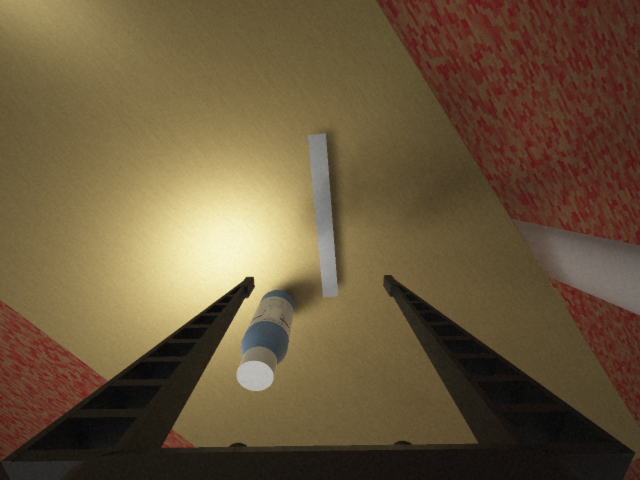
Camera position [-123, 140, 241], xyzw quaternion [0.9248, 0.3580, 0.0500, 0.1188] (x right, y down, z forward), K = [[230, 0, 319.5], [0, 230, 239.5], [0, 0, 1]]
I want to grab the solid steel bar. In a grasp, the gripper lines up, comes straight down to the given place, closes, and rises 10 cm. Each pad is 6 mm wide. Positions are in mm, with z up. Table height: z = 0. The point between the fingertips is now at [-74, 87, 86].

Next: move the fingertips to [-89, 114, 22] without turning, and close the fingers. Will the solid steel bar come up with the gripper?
No.

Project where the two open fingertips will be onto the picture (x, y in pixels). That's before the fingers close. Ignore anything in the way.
[276, 224] and [373, 223]

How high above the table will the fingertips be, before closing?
22 mm

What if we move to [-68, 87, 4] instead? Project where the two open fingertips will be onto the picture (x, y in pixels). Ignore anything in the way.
[279, 252] and [366, 251]

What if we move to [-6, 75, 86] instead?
[312, 345] and [431, 344]

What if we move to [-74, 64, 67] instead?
[242, 291] and [356, 290]

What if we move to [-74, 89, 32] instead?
[270, 256] and [369, 255]

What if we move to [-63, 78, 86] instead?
[258, 299] and [384, 298]

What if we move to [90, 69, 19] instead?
[372, 354] and [453, 354]

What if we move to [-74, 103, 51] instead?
[276, 252] and [384, 251]

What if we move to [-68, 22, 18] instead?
[237, 299] and [325, 298]
